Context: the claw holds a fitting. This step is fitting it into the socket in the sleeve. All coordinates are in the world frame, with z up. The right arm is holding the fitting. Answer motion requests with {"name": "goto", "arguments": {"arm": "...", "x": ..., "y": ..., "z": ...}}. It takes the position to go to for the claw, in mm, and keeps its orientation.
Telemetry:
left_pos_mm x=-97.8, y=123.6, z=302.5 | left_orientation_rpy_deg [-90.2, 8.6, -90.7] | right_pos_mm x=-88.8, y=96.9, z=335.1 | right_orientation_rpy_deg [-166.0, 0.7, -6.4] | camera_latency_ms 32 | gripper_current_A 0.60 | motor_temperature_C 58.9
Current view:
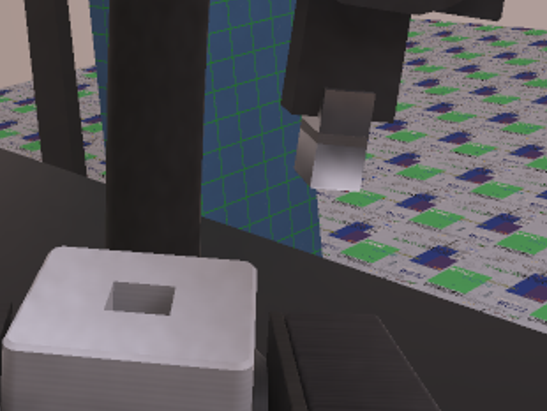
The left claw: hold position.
{"name": "goto", "arguments": {"arm": "left", "x": -97.8, "y": 123.6, "z": 302.5}}
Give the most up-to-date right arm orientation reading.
[-166.0, 0.7, -6.4]
